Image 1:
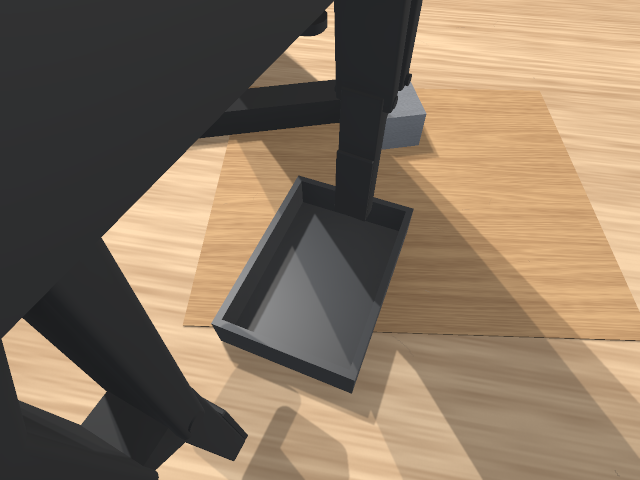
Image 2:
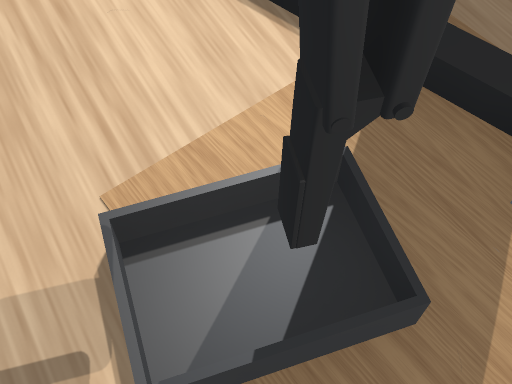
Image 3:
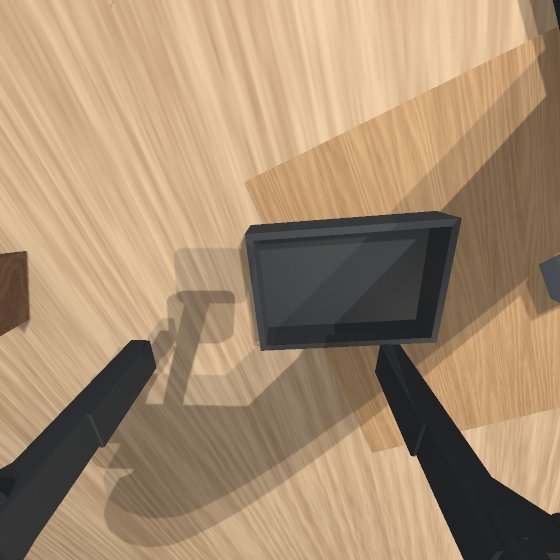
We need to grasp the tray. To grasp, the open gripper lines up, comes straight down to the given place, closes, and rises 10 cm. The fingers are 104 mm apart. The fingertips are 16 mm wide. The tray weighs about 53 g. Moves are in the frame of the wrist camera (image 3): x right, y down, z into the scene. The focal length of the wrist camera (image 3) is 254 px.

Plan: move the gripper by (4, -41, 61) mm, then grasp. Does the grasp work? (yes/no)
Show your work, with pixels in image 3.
Open fingertips: (202, 270) and (350, 272)
Their height above the table: -6 mm
Way in: a finger hits the tray at (355, 266).
Answer: no

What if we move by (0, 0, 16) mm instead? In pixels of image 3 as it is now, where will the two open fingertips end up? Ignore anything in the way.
(169, 345) and (365, 348)

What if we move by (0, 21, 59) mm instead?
(195, 359) and (344, 362)

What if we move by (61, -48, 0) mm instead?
(283, 251) and (510, 253)

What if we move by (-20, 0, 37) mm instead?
(150, 336) and (320, 339)

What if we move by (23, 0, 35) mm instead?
(220, 337) and (393, 340)

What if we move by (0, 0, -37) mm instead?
(97, 387) and (422, 394)

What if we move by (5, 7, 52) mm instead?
(199, 341) and (355, 344)

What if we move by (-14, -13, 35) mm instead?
(160, 315) and (331, 317)
